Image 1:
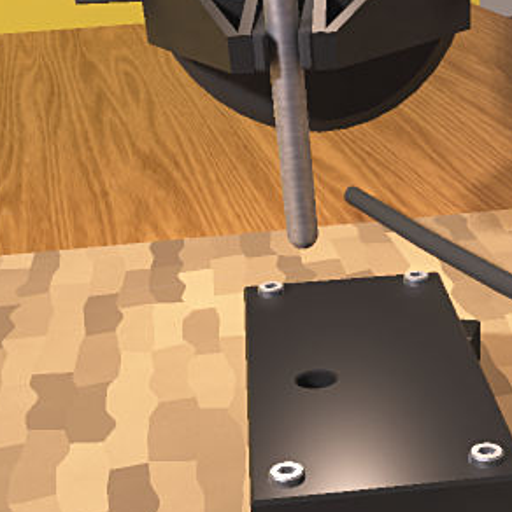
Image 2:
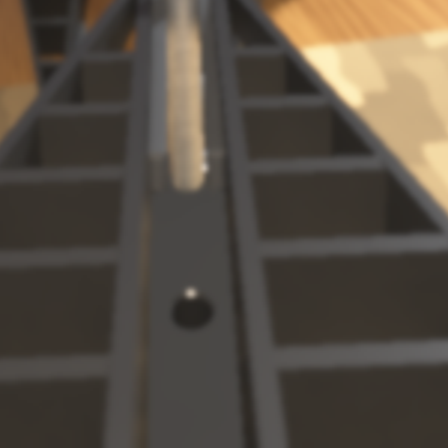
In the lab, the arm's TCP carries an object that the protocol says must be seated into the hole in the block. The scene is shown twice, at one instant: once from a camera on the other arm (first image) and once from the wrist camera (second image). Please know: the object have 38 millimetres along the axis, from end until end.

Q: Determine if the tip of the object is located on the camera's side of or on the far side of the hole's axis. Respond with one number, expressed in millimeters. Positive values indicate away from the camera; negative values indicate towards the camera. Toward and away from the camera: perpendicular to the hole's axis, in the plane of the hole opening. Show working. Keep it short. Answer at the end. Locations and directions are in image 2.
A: Image 2: tip at (187, 187), hole at (191, 310)
Image 1: tip at (304, 248), hole at (316, 378)
Let g be the gap along the axis, d the offset away from image 2's camera, and s the offset to the right in image 2
s ≈ 0.1 mm
In image 2 it looks 16.0 mm out along the axis: 0.7 g + 0.71 d = 16.0
In image 1 it looks 20.8 mm out along the axis: 0.9 g - 0.43 d + 0.02 s = 20.8
Solving: g = 23.0 mm, d = -0.2 mm
So: -0.2
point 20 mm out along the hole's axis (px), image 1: (306, 266)
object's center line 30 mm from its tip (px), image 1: (284, 48)
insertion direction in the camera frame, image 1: [0.02, 0.85, 0.53]
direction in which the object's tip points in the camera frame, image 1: [0.03, 0.85, 0.52]
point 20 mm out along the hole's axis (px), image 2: (187, 203)
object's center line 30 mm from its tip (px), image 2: (182, 11)
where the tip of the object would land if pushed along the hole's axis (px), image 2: (192, 311)
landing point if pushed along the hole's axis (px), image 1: (315, 378)
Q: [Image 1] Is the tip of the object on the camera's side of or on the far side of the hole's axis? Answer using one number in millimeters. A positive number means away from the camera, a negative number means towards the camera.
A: 0.2
